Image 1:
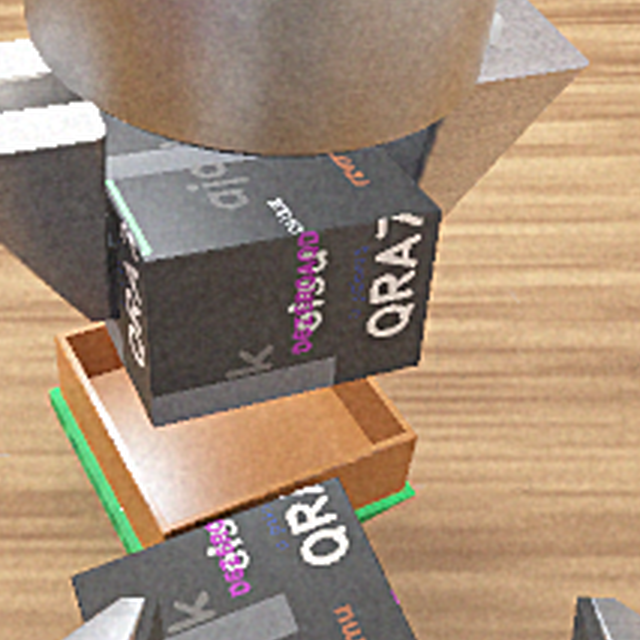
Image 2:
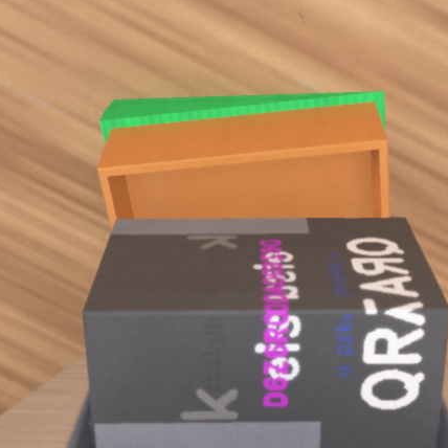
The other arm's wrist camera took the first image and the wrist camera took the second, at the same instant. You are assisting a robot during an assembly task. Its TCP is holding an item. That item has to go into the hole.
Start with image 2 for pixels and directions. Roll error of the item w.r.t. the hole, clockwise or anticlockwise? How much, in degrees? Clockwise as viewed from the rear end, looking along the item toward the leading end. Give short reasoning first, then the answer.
Across its leading end, its midline runs from [124, 343] to [395, 341]
Matched to the hole, that would run from [126, 356] to [395, 328]
So it's rolled about 6° clockwise
Answer: clockwise, 6°
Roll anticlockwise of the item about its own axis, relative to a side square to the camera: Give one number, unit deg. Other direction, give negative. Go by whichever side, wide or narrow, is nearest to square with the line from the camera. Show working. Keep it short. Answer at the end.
Across its leading end, its midline runs from [124, 343] to [395, 341]
Square to the camera, that would run from [125, 348] to [395, 336]
So it's rolled about 3° clockwise
Answer: -3
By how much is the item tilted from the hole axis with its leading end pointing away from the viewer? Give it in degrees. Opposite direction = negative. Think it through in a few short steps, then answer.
If it were straight, the item would be seen about 39° from end-on
It's seen about 31° from end-on
Its rear end leans 39 - 31 = 8° toward the viewer, so its leading end points away from the viewer
Answer: +8
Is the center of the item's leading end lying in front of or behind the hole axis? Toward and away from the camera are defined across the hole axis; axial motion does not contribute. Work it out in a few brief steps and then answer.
Image 2: leading end at [260, 342], hole at [256, 275]
Image 1: leading end at [242, 315], hole at [233, 383]
Let g be the gap along the axis, d the offset away from image 2's camera, and s the offset to the right in image 2
s ≈ 0.6 mm
In image 2 it looks 13.2 mm out along the axis: 0.57 g + 0.82 d = 13.2
In image 1 it looks 13.9 mm out along the axis: 0.67 g - 0.68 d + 0.29 s = 13.9
Solving: g = 21.6 mm, d = 1.1 mm
Answer: behind
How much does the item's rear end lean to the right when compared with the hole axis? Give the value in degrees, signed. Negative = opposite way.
+1
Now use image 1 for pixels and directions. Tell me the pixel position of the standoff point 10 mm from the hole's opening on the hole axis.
[235, 352]
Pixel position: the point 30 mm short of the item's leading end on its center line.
[244, 185]
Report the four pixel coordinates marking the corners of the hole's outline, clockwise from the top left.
[64, 336], [285, 271], [406, 432], [168, 524]
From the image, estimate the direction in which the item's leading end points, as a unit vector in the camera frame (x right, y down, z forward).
[-0.08, 0.75, 0.66]
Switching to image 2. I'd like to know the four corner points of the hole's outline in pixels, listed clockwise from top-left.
[107, 176], [379, 149], [387, 361], [153, 381]
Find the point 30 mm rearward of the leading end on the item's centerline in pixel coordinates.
[265, 439]
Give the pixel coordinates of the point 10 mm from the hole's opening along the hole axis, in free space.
[256, 302]
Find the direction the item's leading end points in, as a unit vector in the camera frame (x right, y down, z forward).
[-0.01, -0.37, 0.93]
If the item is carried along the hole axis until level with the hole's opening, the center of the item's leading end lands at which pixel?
[259, 279]
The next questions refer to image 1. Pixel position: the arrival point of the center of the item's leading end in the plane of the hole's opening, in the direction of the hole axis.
[237, 386]
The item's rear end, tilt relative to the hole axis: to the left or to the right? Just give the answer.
left
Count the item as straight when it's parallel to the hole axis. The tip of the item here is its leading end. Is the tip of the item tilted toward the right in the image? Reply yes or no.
yes
